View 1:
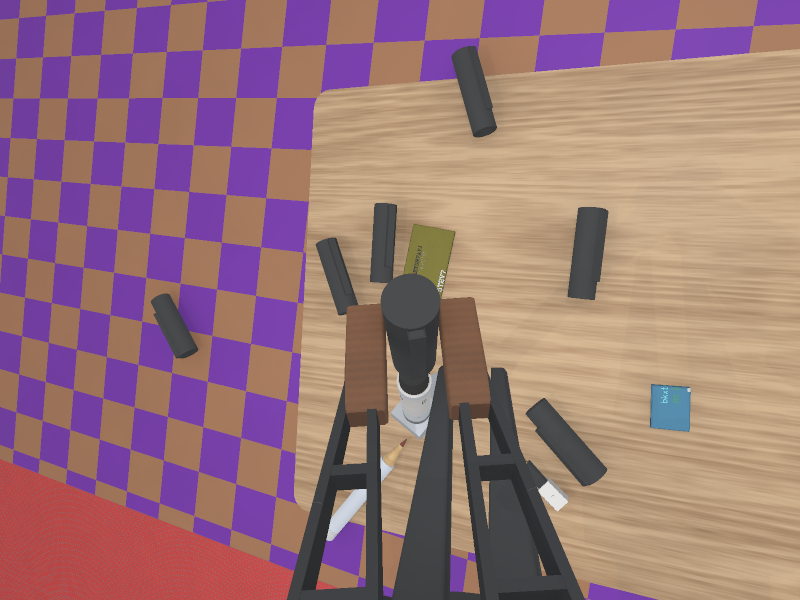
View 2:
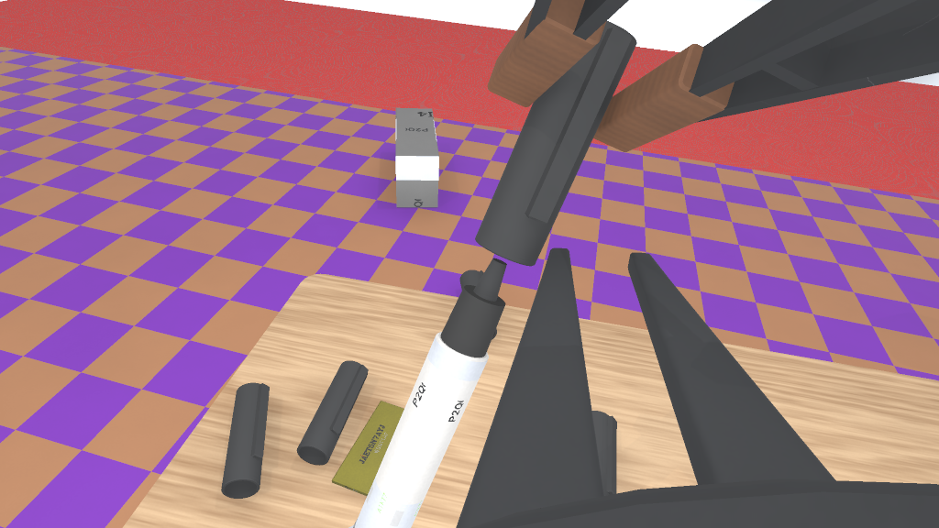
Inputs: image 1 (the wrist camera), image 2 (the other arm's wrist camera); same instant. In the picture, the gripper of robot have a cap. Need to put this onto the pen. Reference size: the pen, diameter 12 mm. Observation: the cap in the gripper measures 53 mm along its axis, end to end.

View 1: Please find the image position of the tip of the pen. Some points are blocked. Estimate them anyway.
[412, 365]
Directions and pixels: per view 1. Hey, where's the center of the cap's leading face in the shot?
[414, 357]
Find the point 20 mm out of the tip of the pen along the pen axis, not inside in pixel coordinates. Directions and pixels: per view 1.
[411, 348]
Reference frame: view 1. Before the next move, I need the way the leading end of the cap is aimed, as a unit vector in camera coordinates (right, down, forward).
[0.04, 0.38, 0.92]
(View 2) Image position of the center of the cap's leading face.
[504, 252]
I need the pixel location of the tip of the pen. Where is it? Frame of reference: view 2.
[499, 261]
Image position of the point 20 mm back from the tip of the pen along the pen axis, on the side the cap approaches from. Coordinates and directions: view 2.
[535, 181]
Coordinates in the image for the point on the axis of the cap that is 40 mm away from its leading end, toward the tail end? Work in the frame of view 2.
[577, 88]
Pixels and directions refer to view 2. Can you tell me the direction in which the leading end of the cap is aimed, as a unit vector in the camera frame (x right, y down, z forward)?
[-0.39, 0.90, 0.22]
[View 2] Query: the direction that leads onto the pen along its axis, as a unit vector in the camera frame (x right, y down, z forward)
[-0.38, 0.90, 0.22]
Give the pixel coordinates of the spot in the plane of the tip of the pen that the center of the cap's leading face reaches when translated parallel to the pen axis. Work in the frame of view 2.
[501, 260]
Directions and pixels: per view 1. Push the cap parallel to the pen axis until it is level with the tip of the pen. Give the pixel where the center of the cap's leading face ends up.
[414, 359]
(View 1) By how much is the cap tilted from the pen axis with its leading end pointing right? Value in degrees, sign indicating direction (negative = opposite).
-0.1
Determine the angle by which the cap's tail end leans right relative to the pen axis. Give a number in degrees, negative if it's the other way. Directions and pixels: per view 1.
+0.1
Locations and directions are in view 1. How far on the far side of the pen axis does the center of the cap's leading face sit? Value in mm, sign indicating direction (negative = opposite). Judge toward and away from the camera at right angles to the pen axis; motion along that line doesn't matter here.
+2
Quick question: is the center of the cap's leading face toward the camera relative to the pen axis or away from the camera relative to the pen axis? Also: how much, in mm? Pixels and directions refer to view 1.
away, 2 mm
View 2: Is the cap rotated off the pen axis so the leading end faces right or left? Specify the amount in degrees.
left, 0.1 degrees
